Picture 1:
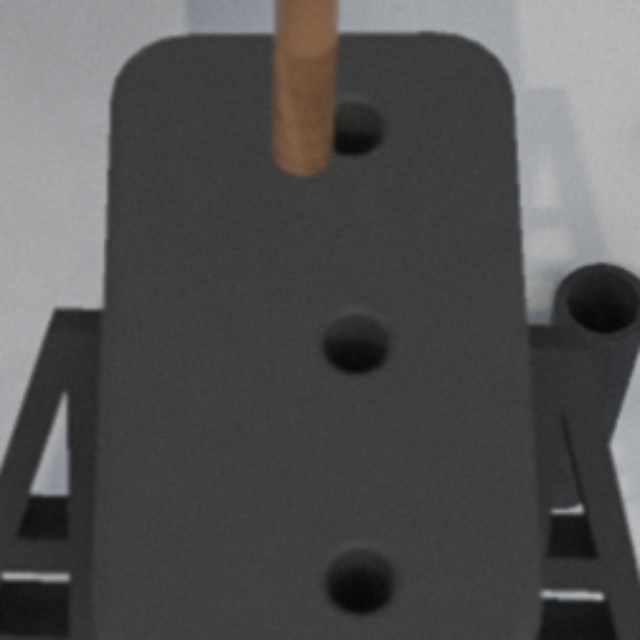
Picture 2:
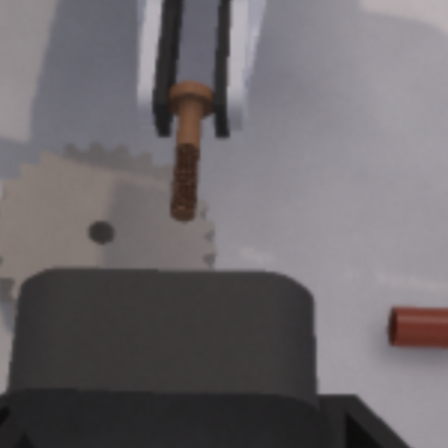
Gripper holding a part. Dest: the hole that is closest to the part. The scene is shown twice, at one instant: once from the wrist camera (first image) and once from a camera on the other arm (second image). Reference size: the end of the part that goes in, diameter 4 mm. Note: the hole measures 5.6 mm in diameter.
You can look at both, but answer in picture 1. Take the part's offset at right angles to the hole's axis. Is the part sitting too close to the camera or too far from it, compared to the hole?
Too far
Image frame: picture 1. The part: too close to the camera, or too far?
Too far
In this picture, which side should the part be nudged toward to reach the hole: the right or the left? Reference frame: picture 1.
It should be nudged toward the right.
